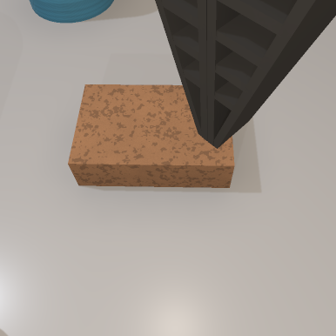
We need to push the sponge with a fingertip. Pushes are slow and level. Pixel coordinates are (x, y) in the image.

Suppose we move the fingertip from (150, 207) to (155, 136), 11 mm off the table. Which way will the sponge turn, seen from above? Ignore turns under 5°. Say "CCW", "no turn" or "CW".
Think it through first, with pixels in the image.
In the image, it goes mostly up.
The center of mass is at (155, 134).
The push's line passes through the center of mass.
Pushing up, through the center of mass, slides it with almost no turn.
Answer: no turn
